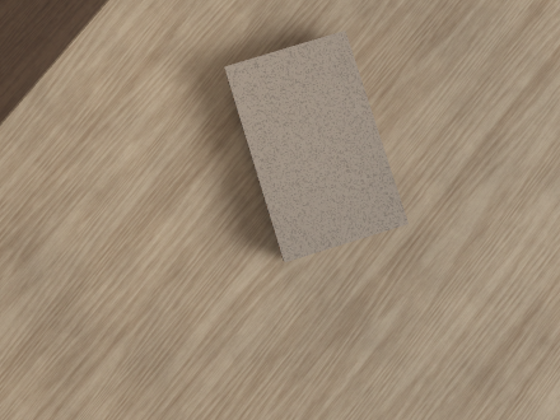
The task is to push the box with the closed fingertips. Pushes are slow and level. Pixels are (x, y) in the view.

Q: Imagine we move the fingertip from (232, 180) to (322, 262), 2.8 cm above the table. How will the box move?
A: It slides, and turns counterclockwise by about 15° (seen from above).
